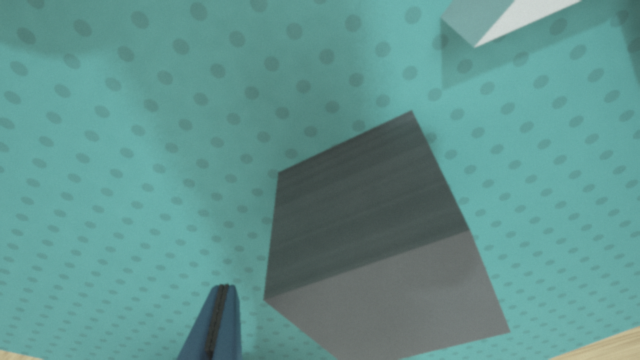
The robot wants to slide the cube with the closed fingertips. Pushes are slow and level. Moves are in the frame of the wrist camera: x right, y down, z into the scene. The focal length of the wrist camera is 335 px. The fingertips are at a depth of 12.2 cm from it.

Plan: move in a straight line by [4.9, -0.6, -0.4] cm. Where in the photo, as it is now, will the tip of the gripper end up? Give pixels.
[363, 277]

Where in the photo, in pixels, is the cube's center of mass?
[381, 243]

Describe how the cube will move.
It slides, and turns counterclockwise by about 25° (seen from above).

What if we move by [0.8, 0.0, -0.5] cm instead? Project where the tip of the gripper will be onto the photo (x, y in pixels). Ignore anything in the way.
[246, 295]
